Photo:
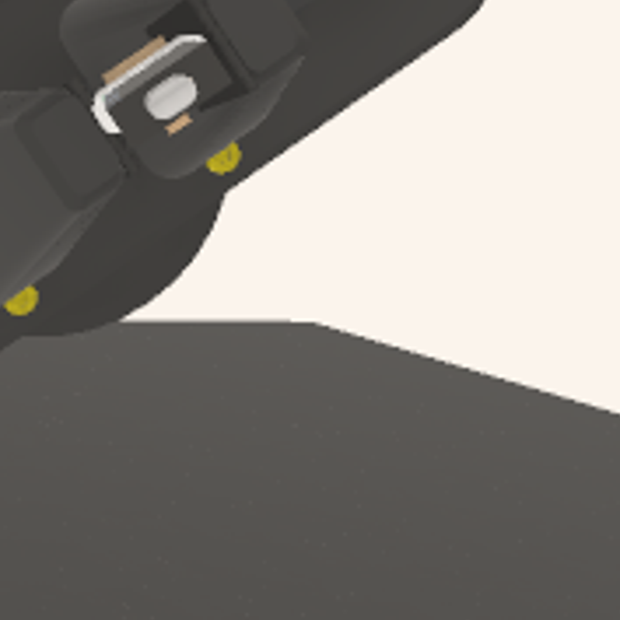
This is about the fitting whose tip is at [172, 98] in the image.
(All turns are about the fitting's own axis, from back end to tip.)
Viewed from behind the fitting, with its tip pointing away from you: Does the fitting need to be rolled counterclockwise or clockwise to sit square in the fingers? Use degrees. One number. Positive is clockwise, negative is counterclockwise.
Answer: +1
